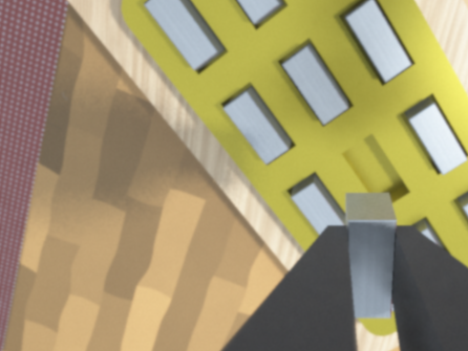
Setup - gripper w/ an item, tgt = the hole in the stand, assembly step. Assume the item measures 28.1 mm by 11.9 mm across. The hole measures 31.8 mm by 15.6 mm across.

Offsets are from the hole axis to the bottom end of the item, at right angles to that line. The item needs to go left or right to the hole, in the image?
Right

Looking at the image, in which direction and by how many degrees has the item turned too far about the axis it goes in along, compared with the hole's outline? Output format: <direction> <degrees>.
clockwise 34.3

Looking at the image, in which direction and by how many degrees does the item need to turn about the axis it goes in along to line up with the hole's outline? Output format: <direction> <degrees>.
counterclockwise 34.3

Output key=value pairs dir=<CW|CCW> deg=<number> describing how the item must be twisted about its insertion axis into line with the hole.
dir=CCW deg=34.3

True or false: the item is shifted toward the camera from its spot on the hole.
True

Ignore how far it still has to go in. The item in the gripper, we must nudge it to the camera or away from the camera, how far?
Away from the camera, 8 mm.

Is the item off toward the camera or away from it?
toward
